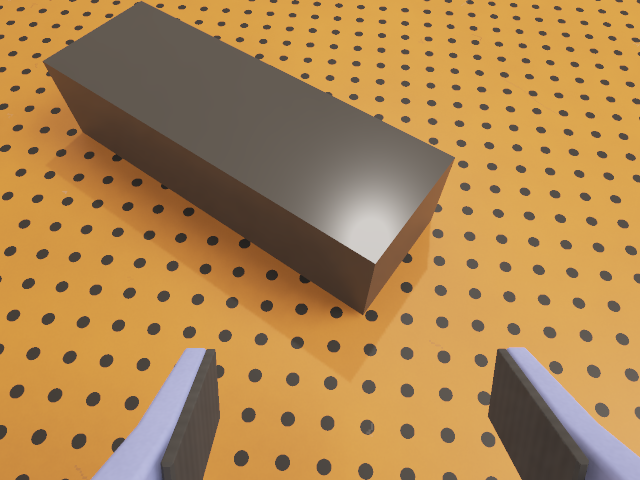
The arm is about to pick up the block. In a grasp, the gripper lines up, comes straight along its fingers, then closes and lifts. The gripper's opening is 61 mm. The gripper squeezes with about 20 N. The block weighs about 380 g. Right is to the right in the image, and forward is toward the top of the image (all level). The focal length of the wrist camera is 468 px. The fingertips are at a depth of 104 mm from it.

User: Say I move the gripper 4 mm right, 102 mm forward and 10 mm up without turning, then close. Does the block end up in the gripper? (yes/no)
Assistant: no
